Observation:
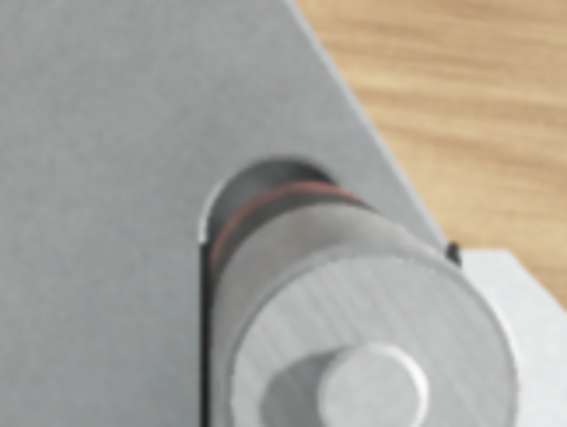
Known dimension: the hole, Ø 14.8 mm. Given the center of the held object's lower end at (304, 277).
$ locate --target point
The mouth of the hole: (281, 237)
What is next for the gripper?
It's lined up and straight, so push it straight in.
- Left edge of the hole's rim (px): (204, 237)
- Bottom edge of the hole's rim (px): (280, 313)
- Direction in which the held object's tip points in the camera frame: [0.00, -0.18, 0.98]
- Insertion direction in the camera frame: [0.00, -0.18, 0.98]
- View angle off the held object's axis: 7.2°
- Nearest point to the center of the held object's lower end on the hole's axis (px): (303, 281)
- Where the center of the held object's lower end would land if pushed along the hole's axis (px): (281, 234)
